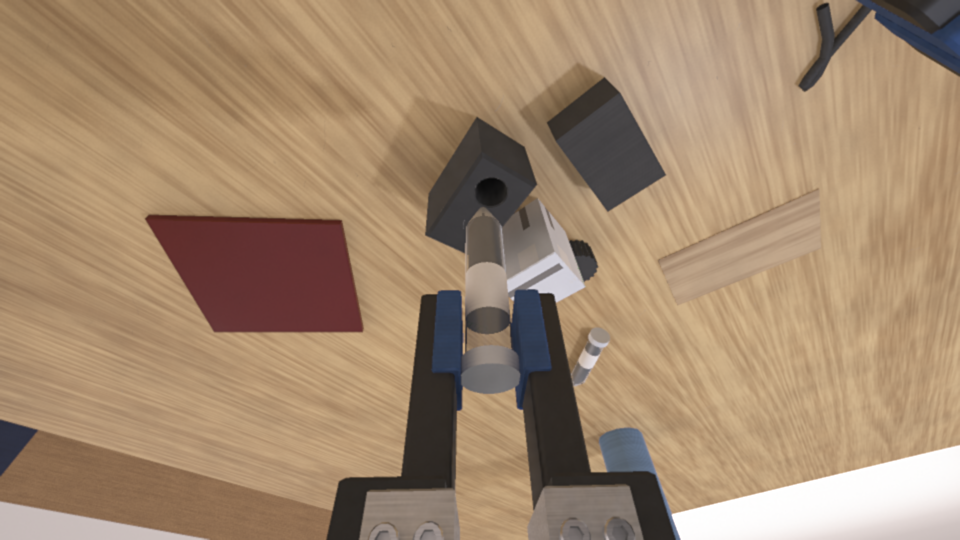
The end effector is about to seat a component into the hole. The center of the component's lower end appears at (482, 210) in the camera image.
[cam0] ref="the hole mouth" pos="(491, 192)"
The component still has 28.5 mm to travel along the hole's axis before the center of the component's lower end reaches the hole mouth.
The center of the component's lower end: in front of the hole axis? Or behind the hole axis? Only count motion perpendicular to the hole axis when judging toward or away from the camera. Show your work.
Tip at (482, 210), hole at (491, 192)
Gap along the axis ≈ 28.5 mm
Pushed straight in, it lands at (479, 177)
Its miss has a component of 16.7 px toward the viewer
Scale that way ≈ 1.82 px/mm
Offset = 16.7 / 1.82 = 9.2 mm
Answer: In front
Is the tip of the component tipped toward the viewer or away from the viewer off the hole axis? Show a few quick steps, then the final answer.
If it were straight, the component would be seen about 33° from end-on
It's seen about 37° from end-on
Its rear end leans 37 - 33 = 4° away from the viewer, so its tip points toward the viewer
Answer: Toward
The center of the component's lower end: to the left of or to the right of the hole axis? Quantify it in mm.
Left, 4.7 mm
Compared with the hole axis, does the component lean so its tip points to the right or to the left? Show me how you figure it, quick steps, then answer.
Tip at (482, 210)
50 mm back along its center line: (487, 301)
If it were straight, that would be at (492, 295)
The difference has a component of 6.2 px to the left
At about 3.03 px/mm, that's 6.2 / 3.03 = 2.0 mm
Its rear end leans asin(2.0 / 50) = 2° that way, so its tip points to the right
Answer: Right
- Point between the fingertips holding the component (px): (487, 313)
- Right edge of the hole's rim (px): (507, 190)
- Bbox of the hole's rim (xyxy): [474, 178, 507, 206]
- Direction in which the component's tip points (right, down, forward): [-0.02, -0.71, 0.70]
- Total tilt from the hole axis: 4°
